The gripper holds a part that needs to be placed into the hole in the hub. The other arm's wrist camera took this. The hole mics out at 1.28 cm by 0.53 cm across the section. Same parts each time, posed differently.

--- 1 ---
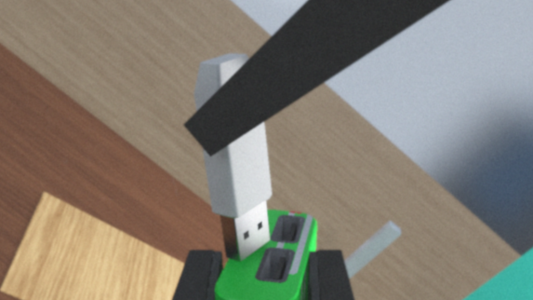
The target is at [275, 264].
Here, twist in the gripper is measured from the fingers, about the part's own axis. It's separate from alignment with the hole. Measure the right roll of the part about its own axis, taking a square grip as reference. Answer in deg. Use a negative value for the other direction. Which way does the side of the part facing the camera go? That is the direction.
-21

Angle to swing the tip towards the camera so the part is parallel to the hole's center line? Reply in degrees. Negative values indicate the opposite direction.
-2

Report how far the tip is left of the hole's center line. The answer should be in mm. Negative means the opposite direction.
6.5

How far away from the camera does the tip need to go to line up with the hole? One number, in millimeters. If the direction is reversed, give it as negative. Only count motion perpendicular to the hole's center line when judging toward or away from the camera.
-6.0

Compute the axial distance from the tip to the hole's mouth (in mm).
0.6 mm

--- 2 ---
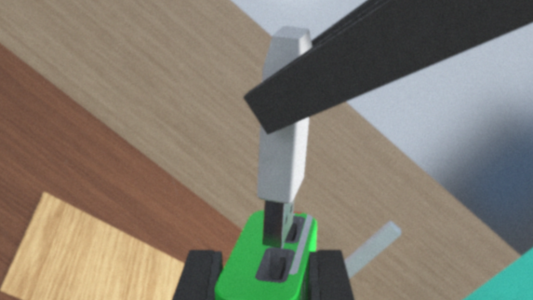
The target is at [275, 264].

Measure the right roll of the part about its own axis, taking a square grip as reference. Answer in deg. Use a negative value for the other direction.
0

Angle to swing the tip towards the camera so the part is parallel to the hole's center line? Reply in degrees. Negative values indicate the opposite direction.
2

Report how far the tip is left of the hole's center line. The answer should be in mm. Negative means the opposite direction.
-0.3

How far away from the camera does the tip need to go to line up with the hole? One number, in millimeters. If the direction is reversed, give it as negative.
-1.7

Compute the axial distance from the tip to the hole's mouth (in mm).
7.3 mm

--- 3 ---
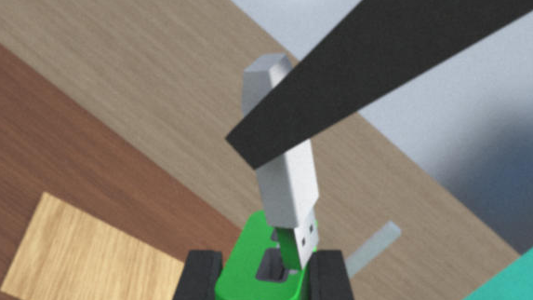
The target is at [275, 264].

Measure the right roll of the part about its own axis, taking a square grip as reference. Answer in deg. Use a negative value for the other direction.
0

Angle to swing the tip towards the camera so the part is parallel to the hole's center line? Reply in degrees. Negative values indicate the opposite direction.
4

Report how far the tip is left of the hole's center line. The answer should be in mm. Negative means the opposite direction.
-6.1

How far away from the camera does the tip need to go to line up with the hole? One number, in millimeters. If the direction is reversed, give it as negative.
0.4

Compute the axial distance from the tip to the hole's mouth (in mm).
3.1 mm

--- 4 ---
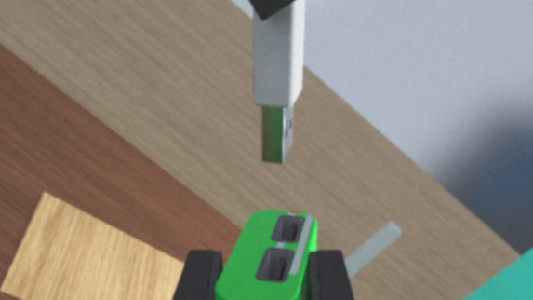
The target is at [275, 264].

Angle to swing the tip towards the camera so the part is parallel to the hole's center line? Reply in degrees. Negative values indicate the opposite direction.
0

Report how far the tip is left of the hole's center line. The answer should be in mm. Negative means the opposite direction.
0.0

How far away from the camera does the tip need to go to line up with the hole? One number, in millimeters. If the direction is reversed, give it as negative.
0.0

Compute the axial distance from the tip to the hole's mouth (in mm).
28.0 mm

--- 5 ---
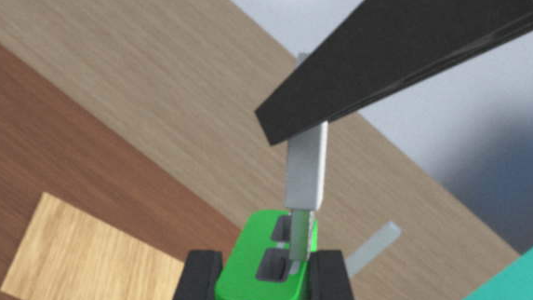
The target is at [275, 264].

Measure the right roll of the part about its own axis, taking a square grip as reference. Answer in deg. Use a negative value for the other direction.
33

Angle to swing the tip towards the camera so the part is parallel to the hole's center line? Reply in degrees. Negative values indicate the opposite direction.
-14

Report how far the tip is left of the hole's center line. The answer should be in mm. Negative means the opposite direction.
-5.8

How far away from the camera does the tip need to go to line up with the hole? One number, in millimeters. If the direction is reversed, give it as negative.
-2.6

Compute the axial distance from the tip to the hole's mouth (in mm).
1.6 mm

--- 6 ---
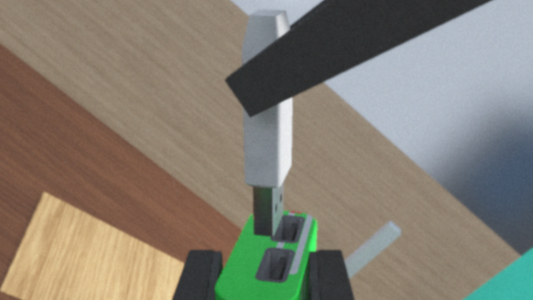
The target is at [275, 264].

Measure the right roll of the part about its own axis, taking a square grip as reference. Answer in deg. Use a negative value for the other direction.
0

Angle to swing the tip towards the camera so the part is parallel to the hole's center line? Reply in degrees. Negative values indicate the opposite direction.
-2

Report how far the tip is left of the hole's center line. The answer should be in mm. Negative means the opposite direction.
1.7

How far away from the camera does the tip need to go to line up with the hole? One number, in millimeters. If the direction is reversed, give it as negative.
-0.3

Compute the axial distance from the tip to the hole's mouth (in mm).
10.4 mm

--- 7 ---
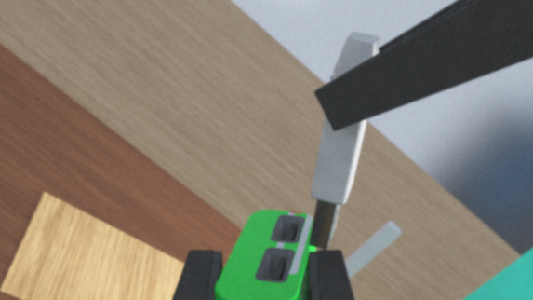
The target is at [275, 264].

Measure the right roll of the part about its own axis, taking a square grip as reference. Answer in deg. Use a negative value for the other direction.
0

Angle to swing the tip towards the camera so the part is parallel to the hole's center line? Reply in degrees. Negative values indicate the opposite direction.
-1

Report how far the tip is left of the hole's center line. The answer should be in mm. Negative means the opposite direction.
-10.7

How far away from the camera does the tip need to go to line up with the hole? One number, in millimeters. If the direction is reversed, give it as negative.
-2.8

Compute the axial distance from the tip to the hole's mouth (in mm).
6.5 mm
